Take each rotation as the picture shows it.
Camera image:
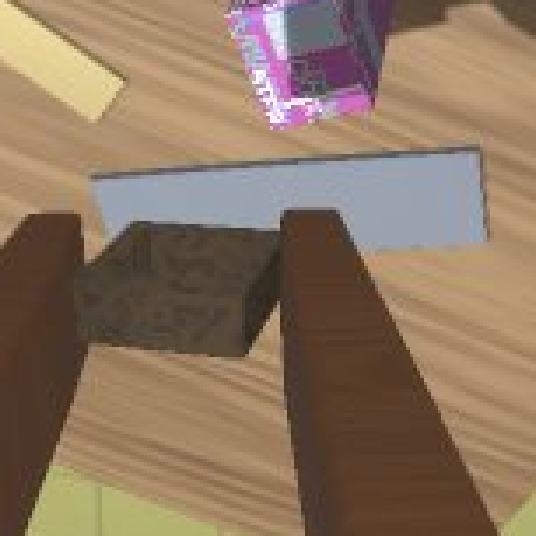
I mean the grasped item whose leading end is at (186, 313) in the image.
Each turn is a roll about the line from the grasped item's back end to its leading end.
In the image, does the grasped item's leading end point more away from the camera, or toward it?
away
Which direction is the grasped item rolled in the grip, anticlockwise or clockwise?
clockwise
